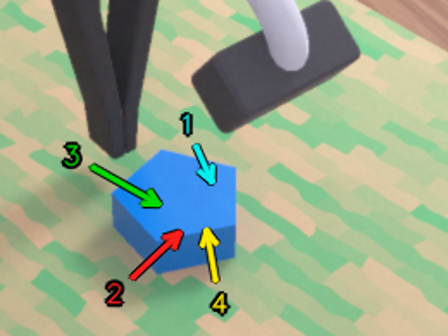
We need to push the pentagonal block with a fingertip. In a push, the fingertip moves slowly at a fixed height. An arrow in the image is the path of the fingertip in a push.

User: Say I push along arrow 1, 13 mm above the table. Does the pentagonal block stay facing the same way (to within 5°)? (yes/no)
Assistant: no
